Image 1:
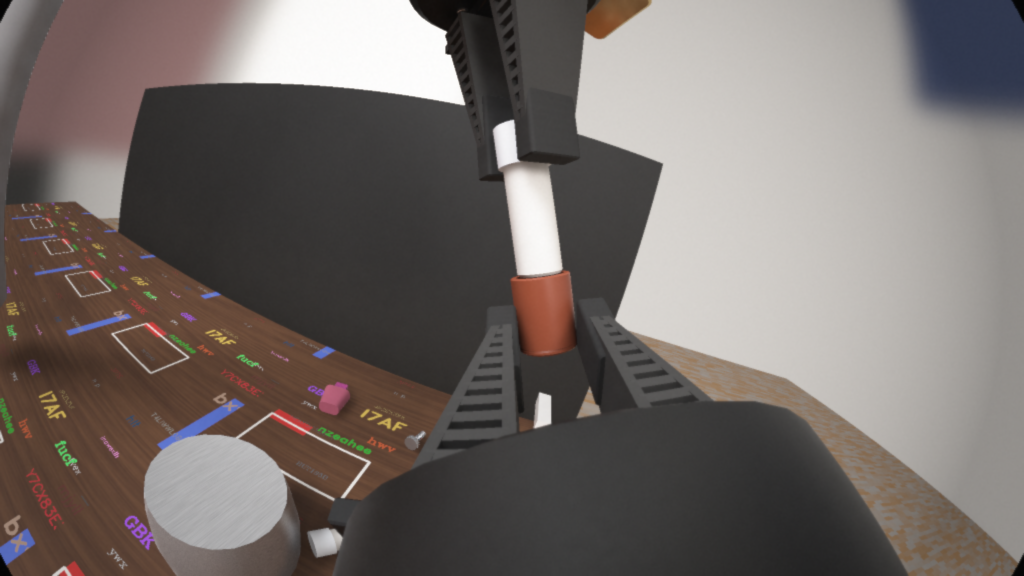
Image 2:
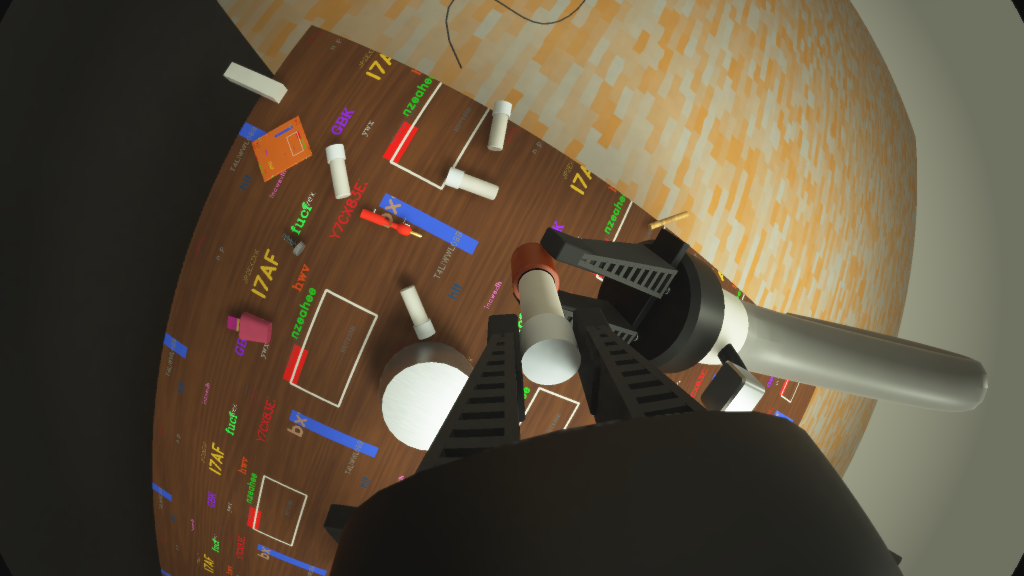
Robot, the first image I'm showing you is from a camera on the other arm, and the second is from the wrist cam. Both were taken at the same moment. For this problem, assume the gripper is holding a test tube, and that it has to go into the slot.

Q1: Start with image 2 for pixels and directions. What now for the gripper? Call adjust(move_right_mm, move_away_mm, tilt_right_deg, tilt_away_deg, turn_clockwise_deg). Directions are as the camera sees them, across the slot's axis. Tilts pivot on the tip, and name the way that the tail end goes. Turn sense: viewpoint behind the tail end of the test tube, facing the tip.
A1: adjust(0.0, 0.2, 0, 0, 0)
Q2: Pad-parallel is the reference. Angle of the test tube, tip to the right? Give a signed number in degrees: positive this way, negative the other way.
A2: 0
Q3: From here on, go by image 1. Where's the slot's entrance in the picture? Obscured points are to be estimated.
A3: (539, 274)
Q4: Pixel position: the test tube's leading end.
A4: (540, 274)
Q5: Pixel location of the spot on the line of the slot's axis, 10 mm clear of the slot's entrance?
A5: (536, 245)
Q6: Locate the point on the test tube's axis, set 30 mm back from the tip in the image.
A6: (528, 187)
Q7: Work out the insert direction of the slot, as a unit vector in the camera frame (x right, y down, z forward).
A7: [0.13, 0.98, 0.12]
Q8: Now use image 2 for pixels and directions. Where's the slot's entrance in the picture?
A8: (536, 285)
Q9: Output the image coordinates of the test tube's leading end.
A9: (536, 285)
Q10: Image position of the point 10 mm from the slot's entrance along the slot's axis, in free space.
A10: (538, 296)
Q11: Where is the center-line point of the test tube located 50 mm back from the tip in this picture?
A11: (550, 359)
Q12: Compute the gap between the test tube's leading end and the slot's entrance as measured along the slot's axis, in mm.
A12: 0.1 mm
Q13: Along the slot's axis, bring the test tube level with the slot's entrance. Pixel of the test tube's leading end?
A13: (536, 285)
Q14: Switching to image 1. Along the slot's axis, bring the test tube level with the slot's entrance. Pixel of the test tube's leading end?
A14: (540, 274)
